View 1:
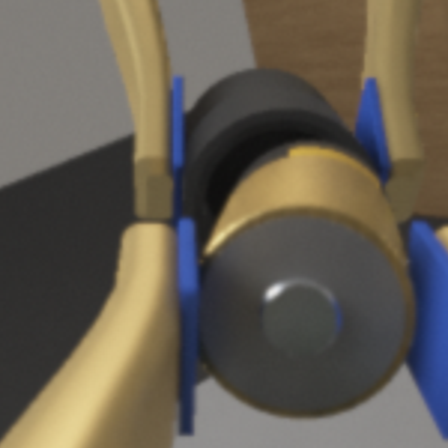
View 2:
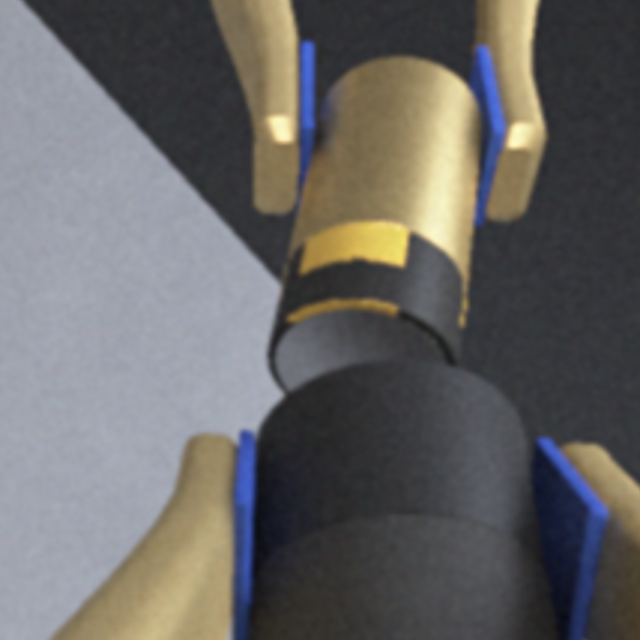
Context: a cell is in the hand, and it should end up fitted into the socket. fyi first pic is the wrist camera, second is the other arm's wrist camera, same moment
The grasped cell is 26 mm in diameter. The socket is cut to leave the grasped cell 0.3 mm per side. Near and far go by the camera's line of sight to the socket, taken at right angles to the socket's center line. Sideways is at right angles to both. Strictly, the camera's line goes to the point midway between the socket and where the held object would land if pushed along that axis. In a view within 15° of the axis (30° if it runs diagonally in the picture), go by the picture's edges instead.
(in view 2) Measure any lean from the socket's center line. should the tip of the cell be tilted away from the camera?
no

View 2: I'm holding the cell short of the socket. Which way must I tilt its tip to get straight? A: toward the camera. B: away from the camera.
A

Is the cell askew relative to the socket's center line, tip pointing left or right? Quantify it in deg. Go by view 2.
9° left

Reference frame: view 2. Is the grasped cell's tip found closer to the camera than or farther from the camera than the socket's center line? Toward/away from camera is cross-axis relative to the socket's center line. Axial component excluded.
Closer
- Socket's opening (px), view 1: (280, 206)
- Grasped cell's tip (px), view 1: (308, 221)
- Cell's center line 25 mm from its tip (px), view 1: (304, 260)
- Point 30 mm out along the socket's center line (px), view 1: (302, 264)
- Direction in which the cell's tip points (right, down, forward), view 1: [0.19, -0.29, 0.94]
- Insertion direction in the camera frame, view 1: [0.04, -0.37, 0.93]
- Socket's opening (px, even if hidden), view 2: (386, 454)
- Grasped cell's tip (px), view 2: (360, 370)
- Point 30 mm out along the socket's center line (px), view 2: (375, 294)
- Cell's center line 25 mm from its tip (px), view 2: (381, 240)
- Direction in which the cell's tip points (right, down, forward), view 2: [-0.18, 0.85, -0.50]
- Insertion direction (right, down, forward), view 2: [-0.02, 0.82, -0.57]
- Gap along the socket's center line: 13 mm
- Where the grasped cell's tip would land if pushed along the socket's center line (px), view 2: (364, 446)
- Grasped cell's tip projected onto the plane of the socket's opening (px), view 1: (298, 198)

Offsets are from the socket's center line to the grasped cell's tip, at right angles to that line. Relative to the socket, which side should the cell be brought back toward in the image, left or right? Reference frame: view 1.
Left

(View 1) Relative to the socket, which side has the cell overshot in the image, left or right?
Right
